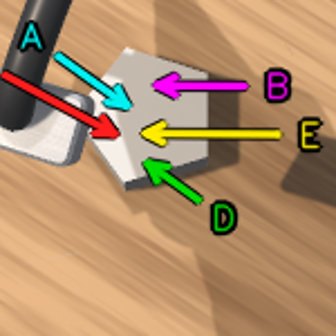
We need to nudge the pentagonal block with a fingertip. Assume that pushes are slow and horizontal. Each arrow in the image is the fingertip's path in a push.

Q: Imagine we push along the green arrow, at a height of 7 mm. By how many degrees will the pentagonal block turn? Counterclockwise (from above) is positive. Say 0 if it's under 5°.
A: -20
